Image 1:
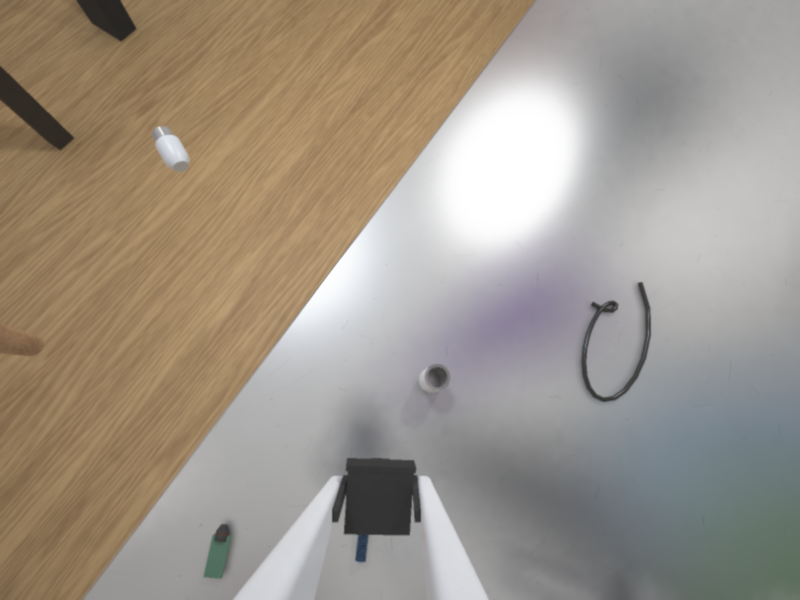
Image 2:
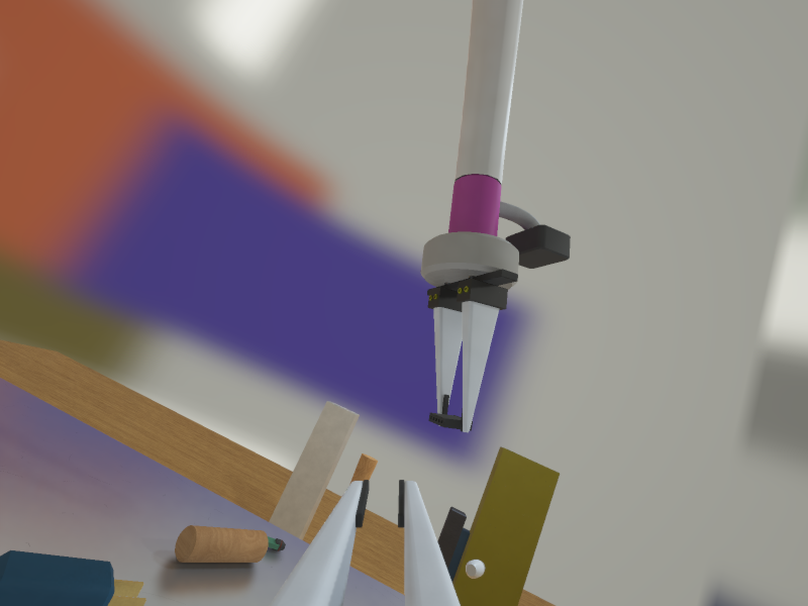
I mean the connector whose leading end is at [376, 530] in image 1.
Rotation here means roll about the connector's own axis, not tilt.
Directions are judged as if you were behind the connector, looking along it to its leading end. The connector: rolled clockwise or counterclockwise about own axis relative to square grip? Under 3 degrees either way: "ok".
Counterclockwise
